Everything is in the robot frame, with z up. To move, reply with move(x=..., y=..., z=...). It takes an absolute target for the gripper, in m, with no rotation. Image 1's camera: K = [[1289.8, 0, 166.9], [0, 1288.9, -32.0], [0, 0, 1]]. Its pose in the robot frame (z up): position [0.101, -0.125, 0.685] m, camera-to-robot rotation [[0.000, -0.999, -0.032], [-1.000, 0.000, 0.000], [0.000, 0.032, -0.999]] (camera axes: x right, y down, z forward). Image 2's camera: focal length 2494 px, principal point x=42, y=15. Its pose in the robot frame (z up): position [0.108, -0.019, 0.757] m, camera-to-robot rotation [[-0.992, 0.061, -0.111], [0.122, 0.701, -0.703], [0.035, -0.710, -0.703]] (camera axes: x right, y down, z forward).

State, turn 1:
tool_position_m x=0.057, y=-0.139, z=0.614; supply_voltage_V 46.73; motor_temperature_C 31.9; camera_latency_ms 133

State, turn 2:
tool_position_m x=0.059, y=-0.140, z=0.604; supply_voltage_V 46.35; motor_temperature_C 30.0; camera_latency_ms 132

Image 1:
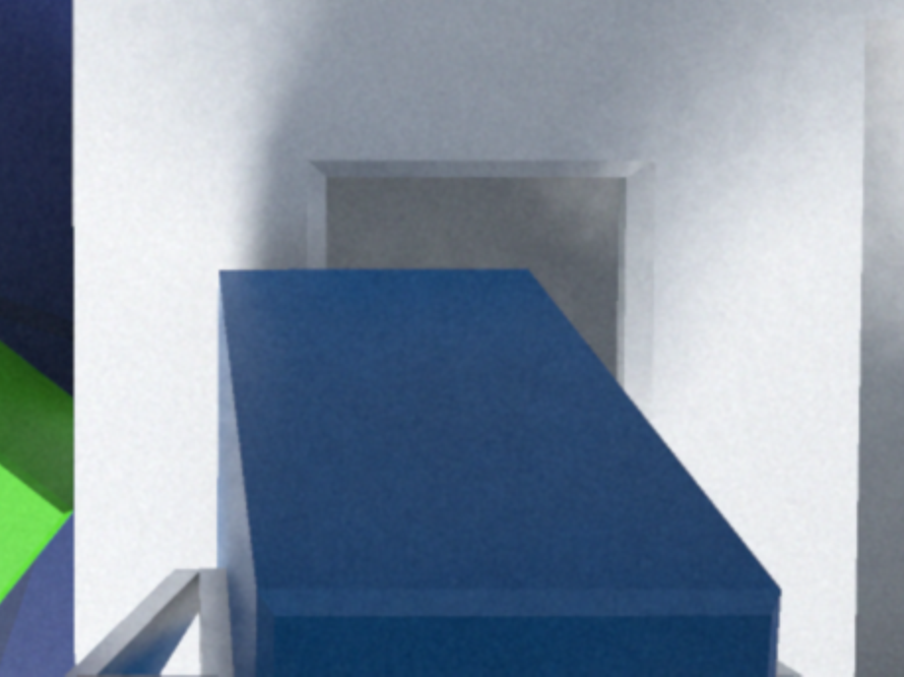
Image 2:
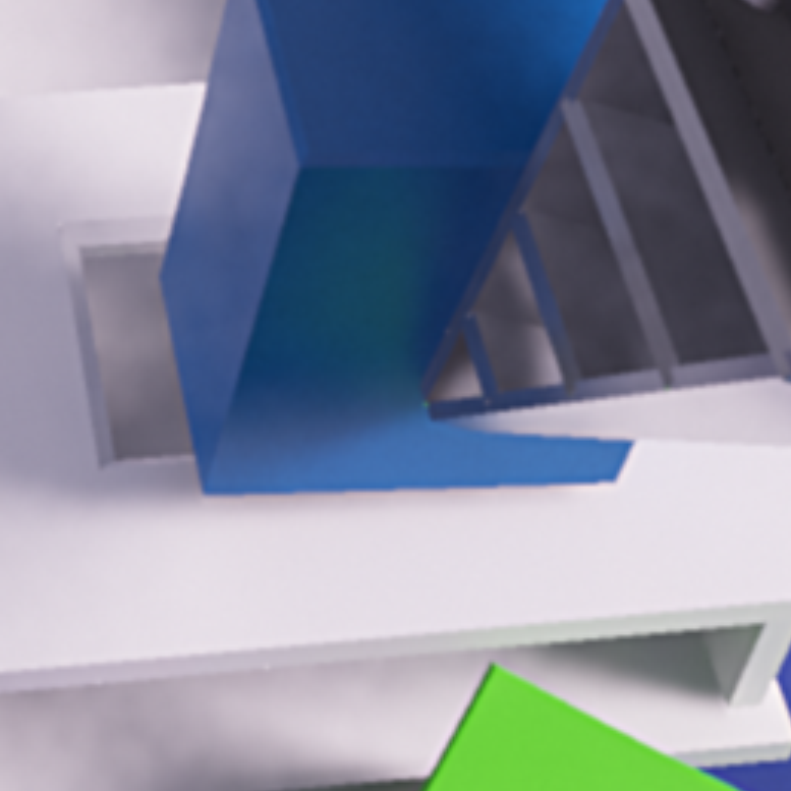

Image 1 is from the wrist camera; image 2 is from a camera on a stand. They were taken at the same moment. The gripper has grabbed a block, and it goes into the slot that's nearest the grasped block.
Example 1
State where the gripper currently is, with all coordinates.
x=0.059, y=-0.140, z=0.604

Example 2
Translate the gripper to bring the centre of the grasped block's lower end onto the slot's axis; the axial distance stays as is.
move(x=0.064, y=-0.149, z=0.604)

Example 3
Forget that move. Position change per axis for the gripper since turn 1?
x=0.002, y=-0.001, z=-0.010
